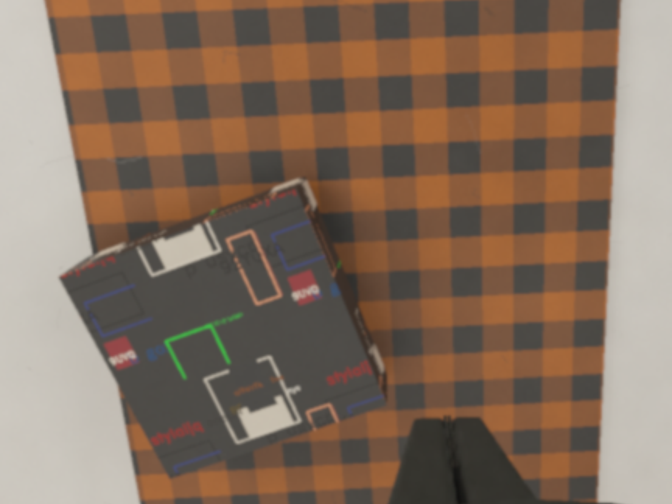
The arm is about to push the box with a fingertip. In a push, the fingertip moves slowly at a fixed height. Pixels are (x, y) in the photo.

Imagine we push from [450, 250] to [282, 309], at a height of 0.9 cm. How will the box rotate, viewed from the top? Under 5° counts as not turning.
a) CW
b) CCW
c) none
c
